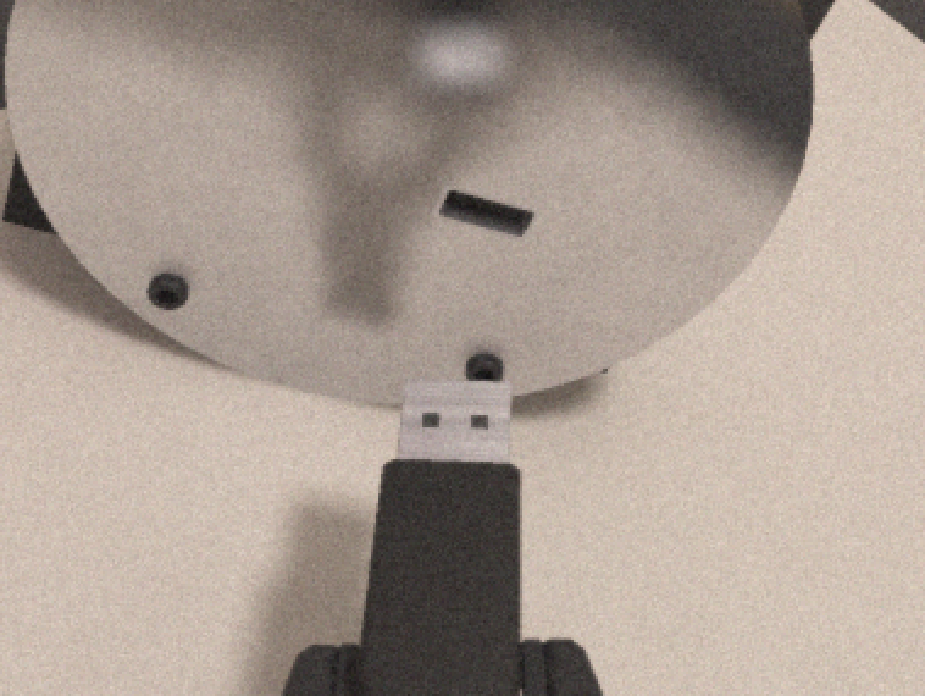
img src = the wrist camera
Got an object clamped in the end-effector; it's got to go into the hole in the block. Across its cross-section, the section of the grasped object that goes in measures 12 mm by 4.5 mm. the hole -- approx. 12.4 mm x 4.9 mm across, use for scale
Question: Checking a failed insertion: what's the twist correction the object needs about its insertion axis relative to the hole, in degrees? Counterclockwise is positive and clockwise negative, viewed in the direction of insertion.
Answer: -20°
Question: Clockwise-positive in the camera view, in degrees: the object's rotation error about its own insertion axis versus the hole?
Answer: -20°
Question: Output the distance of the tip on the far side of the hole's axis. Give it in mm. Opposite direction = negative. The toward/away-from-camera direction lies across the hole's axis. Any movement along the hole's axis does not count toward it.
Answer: 0
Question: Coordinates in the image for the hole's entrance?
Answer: [486, 213]
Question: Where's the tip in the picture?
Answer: [458, 392]
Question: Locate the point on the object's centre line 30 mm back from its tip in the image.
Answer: [441, 661]
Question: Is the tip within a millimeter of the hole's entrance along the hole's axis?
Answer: No
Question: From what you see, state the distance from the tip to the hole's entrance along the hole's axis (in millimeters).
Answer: 29 mm
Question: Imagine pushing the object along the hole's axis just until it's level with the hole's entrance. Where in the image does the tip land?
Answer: [459, 215]
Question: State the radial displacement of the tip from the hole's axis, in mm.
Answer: 4 mm
